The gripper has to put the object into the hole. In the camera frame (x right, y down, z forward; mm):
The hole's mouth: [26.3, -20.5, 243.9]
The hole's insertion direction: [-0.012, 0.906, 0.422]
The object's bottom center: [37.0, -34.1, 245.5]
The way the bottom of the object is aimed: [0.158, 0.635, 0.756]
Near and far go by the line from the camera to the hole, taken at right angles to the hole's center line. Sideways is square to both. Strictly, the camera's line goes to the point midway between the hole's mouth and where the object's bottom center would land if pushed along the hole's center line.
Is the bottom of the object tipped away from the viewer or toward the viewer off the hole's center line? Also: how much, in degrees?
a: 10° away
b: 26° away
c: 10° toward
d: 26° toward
b

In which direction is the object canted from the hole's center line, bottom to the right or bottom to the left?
Right

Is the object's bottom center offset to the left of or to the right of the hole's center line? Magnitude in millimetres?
Right, 9 mm

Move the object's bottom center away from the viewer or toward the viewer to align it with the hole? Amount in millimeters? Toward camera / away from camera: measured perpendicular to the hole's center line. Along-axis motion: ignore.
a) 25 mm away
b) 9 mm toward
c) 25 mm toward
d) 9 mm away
b
